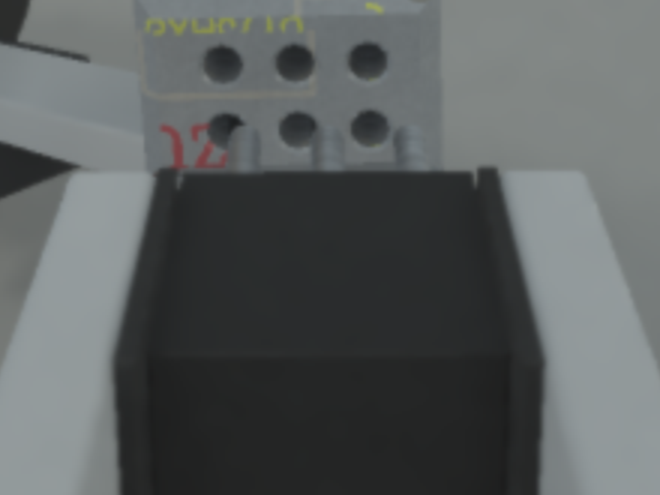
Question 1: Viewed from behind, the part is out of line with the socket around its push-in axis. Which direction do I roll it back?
Counterclockwise

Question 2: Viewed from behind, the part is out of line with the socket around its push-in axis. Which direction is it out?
Clockwise

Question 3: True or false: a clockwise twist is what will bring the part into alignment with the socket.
False

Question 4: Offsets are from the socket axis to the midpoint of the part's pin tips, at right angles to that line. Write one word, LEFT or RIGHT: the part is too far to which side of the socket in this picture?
RIGHT

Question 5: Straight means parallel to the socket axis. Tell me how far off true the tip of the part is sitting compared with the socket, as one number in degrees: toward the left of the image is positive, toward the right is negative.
2°
